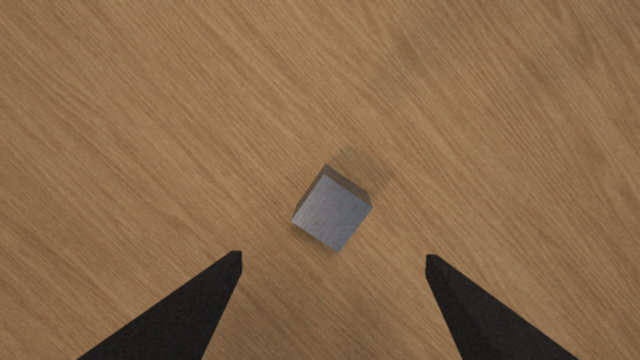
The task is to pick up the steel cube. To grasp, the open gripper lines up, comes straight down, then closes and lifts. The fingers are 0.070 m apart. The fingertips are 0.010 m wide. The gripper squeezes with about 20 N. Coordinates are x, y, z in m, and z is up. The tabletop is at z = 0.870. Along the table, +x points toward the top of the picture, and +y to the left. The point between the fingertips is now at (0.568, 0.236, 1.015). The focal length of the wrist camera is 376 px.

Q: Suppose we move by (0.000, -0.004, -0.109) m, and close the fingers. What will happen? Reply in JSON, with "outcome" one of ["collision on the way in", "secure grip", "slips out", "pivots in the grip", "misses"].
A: {"outcome": "slips out"}
